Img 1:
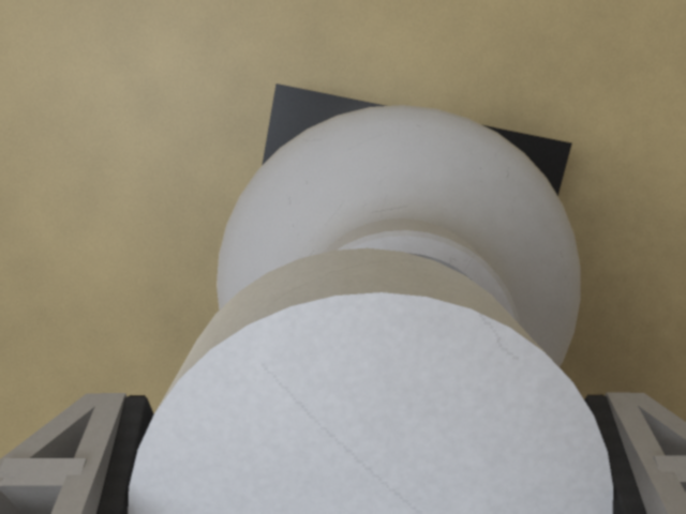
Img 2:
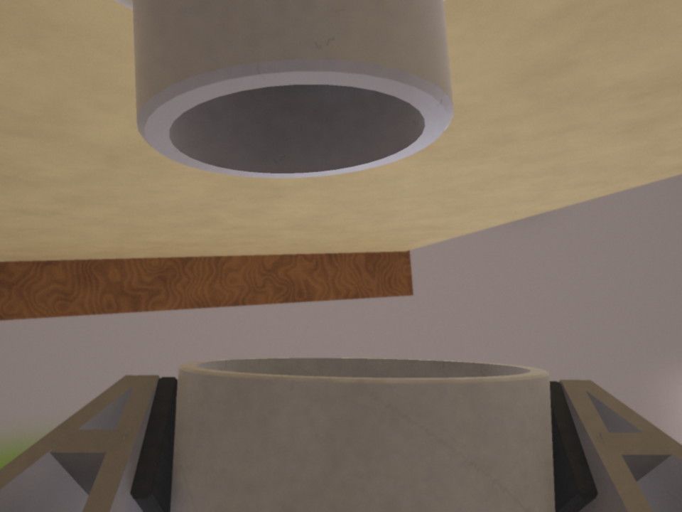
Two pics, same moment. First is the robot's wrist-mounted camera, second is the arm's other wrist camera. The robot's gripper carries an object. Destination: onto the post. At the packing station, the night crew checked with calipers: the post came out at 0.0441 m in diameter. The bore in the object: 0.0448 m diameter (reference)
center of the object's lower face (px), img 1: (361, 428)
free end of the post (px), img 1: (402, 349)
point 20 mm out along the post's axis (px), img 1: (407, 391)
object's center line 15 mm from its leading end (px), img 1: (369, 497)
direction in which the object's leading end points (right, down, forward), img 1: [-0.03, -0.23, 0.97]
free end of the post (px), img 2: (299, 139)
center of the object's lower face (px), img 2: (361, 365)
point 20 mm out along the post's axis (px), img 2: (308, 276)
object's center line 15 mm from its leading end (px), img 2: (360, 477)
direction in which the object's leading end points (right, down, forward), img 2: [0.01, -0.99, 0.14]
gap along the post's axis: 0.033 m
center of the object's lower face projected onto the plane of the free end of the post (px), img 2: (345, 137)
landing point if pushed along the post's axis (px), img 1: (366, 347)

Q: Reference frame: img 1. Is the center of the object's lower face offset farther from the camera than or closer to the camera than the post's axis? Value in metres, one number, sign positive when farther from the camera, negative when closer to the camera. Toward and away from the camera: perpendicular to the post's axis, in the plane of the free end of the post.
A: 0.000

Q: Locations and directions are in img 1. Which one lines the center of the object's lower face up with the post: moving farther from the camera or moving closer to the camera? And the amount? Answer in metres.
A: 0.000 m

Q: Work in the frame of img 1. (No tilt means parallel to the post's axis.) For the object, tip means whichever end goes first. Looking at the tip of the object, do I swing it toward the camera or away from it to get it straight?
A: Away

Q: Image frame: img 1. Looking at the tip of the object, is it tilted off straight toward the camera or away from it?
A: Toward

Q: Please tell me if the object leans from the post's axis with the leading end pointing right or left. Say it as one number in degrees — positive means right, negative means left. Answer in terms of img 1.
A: -5

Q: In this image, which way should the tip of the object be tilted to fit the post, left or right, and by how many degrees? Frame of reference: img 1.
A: Right, 5 degrees
